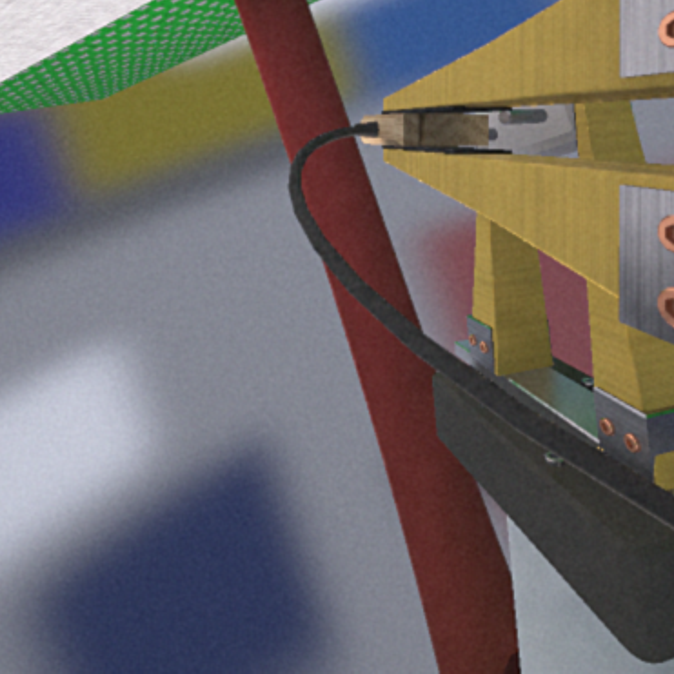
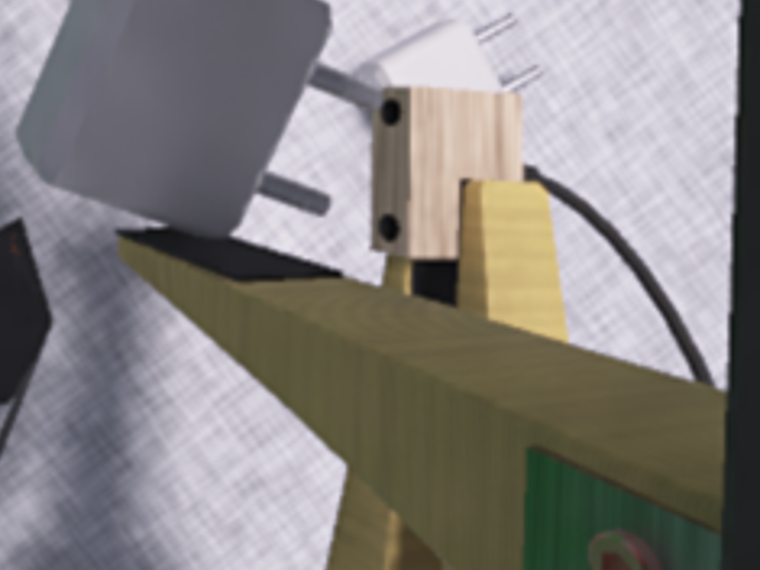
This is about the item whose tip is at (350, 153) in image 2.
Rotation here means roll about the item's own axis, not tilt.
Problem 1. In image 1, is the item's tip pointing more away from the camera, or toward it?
toward

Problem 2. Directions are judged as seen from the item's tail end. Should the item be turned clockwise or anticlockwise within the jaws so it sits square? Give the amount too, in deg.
anticlockwise, 14°

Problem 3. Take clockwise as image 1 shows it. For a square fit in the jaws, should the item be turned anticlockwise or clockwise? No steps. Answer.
clockwise

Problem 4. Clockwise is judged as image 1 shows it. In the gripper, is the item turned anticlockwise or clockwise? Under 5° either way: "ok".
anticlockwise

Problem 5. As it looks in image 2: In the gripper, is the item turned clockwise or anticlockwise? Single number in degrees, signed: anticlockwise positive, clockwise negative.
-14
